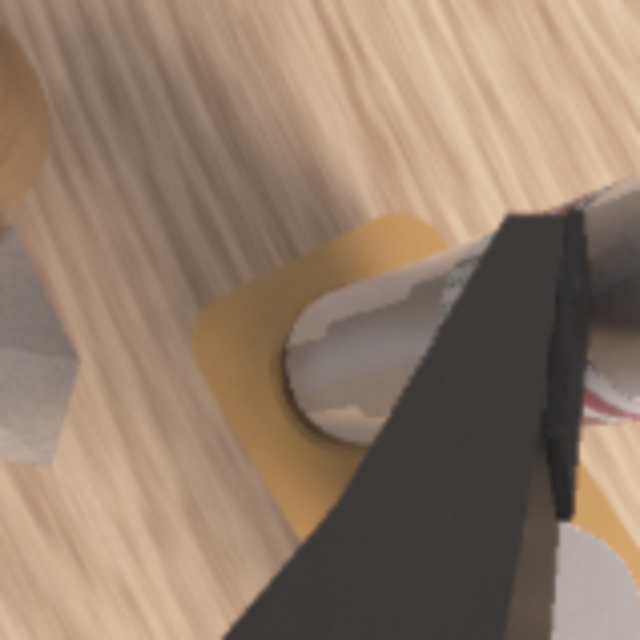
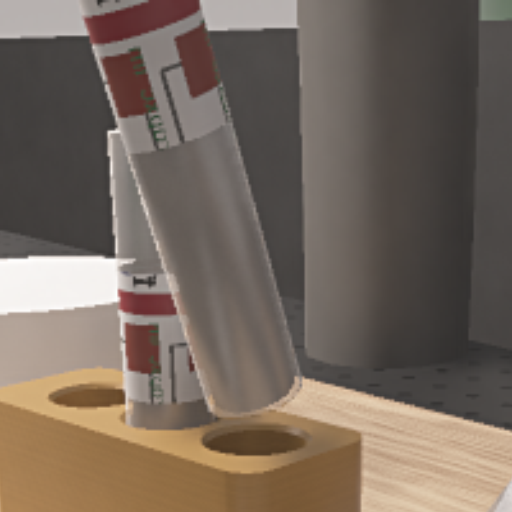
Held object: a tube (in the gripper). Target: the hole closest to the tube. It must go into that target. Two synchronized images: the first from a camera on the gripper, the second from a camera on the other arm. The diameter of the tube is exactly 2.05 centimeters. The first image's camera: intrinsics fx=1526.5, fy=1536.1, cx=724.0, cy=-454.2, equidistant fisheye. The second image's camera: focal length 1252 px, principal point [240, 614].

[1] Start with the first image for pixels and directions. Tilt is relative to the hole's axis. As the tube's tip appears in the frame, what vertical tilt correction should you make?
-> Tip tilted up

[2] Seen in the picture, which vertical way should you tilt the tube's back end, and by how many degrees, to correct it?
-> Down, 5°

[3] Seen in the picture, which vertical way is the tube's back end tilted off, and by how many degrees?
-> Up, 5°

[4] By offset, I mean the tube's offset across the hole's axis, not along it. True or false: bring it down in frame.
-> True

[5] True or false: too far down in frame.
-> False

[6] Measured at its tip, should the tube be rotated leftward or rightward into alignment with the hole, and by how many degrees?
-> Rightward, 16°

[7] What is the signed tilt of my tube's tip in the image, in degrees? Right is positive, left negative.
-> -16°

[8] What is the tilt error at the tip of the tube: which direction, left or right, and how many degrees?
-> Left, 16°
